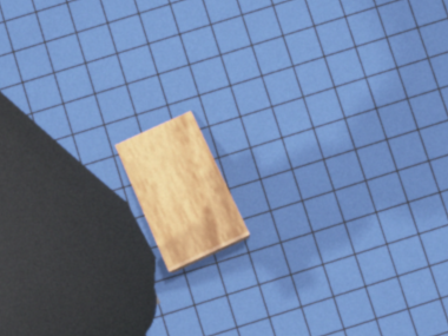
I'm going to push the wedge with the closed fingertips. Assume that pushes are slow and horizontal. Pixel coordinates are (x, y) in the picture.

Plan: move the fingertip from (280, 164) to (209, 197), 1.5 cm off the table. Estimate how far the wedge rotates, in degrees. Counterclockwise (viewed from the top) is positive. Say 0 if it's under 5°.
0
